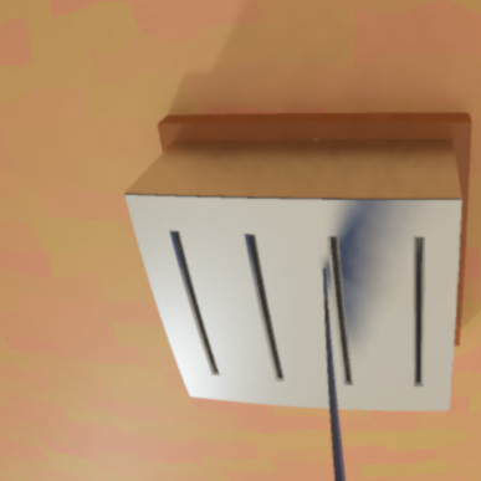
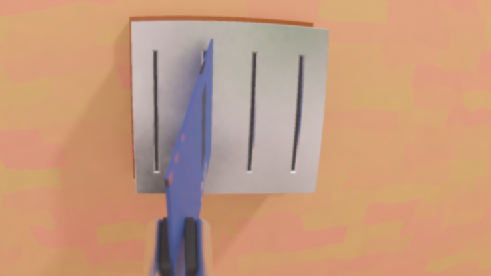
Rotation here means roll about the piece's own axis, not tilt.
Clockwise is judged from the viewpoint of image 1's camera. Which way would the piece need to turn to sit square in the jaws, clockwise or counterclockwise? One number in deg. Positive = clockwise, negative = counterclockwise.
2
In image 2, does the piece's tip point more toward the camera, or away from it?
away
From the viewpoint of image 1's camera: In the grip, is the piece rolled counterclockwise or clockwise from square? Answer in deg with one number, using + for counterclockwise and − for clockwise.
2
